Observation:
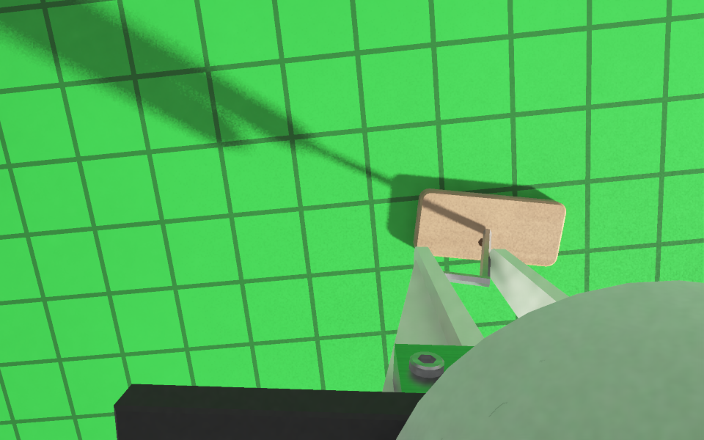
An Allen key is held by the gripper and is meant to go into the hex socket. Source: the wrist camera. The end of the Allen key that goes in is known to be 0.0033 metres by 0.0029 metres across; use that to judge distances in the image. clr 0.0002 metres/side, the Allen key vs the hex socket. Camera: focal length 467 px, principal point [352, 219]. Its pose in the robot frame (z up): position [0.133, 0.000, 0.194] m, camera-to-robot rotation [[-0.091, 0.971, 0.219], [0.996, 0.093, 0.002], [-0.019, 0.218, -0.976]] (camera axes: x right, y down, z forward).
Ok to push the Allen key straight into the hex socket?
No. Swing the Allen key's back end 15.4° right and 5.4° up in the image, pivoting on its leading end. Roll it 3.9° clockwise, as seen from its back end. Shift the Allen key 2 mm left and 5 mm down in the image. Then guide it straight in.
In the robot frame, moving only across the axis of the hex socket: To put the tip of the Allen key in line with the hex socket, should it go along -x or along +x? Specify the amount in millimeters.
+x, 5 mm
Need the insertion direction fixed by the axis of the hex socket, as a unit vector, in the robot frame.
[0.00, 0.00, -1.00]
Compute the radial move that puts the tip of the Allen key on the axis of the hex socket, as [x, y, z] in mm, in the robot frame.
[4.7, -1.1, 0.0]
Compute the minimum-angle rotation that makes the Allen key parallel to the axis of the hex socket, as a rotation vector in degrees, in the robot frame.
[-15, -7, 0]
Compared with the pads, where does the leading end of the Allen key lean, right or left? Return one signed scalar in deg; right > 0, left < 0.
15.3
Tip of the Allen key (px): [487, 232]
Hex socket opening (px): [482, 242]
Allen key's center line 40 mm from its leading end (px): [485, 270]
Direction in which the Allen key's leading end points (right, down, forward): [0.28, -0.30, 0.91]
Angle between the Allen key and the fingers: 16.4°
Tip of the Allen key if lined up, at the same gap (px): [482, 242]
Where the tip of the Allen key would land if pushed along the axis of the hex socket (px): [487, 231]
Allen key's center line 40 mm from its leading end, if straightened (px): [519, 261]
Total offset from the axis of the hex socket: 5 mm
